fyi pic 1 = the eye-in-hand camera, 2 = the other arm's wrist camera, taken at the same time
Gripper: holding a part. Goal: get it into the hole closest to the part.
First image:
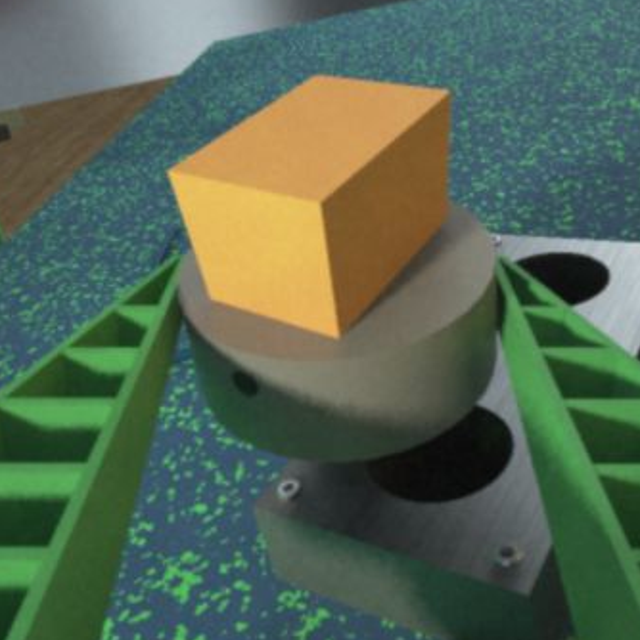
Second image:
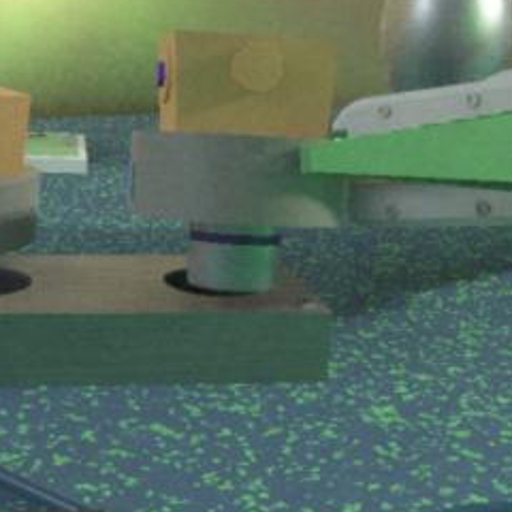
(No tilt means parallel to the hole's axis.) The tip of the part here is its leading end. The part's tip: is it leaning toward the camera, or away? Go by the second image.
toward
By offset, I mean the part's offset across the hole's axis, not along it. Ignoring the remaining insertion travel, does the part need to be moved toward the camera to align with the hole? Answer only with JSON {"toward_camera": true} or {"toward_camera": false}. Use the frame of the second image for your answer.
{"toward_camera": false}
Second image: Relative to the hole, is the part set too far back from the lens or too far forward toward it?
Too far forward toward the lens, 17 mm.
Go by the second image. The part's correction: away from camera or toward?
Away from the camera.
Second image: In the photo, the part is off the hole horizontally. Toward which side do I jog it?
The left side
